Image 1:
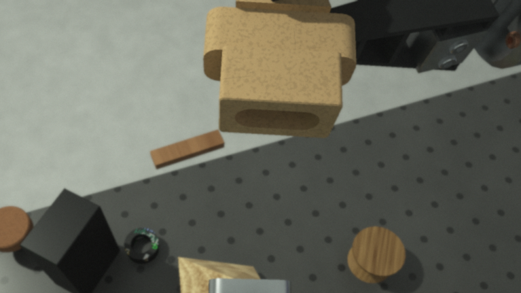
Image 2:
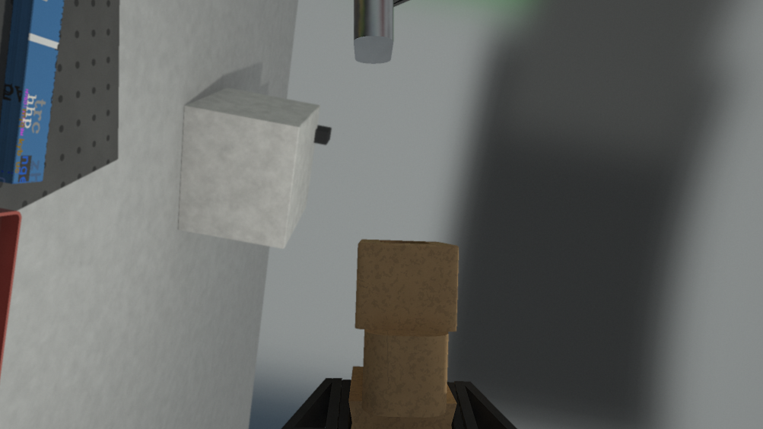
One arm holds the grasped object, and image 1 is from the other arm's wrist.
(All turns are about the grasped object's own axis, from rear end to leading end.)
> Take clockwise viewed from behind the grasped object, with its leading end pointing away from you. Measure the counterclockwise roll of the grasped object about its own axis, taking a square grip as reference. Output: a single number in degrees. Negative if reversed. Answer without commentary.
0
